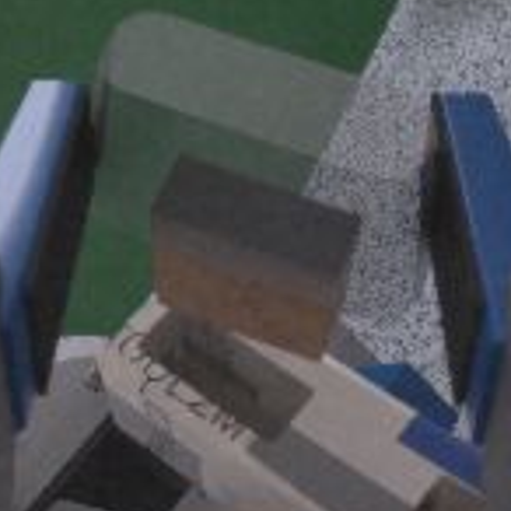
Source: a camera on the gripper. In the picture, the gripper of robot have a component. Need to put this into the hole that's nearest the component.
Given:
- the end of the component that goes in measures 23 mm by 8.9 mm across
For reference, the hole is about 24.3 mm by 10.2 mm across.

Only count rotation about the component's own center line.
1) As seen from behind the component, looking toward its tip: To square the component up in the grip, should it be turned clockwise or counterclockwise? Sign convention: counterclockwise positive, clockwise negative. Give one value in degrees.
20

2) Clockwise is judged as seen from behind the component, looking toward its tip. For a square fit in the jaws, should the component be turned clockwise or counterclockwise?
Counterclockwise
